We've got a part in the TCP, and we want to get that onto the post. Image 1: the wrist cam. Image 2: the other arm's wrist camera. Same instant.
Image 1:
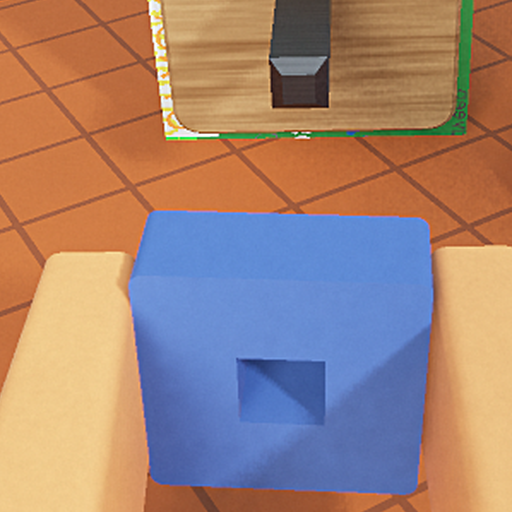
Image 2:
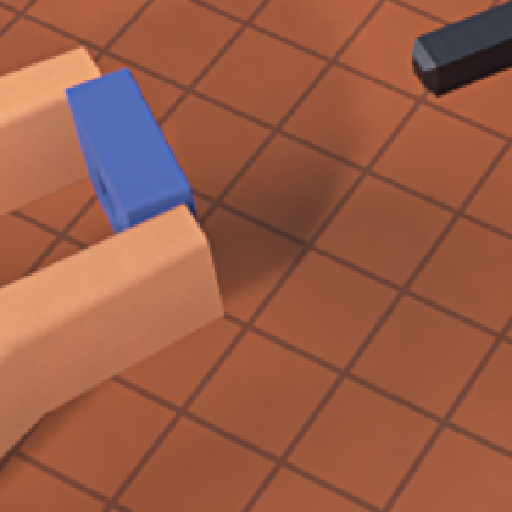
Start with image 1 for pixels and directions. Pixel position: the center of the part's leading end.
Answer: (288, 321)

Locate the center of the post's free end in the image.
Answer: (298, 89)

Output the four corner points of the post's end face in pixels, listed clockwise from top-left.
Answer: (281, 75), (314, 74), (315, 103), (283, 104)

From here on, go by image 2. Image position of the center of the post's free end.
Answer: (418, 71)

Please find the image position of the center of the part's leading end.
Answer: (169, 176)

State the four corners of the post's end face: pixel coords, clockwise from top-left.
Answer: (412, 54), (423, 70), (424, 88), (412, 71)

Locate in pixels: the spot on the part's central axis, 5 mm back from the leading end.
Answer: (138, 187)

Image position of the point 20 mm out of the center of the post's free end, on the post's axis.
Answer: (304, 116)

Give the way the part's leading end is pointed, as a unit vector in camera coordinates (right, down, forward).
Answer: [0.88, -0.38, 0.30]

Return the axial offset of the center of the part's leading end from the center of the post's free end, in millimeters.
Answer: 43 mm

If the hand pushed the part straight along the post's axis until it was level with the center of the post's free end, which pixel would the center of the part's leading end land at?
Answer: (419, 76)

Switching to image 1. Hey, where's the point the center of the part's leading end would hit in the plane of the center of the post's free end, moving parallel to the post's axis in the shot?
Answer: (302, 96)

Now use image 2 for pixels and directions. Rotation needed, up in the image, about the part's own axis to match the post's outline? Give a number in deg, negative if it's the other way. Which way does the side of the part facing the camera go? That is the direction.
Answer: +2

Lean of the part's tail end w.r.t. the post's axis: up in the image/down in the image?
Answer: Up

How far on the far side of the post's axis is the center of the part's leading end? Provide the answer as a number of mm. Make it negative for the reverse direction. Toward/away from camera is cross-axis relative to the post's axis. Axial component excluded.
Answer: +1

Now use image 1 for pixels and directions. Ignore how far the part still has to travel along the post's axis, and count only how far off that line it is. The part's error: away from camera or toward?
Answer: Away from the camera.
